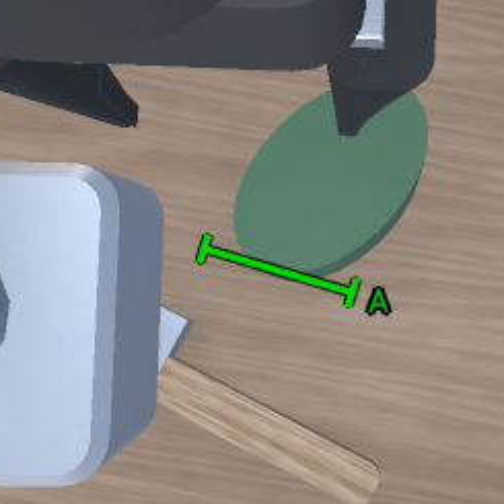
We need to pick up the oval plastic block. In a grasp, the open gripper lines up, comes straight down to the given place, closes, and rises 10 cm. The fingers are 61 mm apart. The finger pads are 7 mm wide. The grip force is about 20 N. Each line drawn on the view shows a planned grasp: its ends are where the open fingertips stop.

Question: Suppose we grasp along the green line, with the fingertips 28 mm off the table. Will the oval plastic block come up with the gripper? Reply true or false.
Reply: false
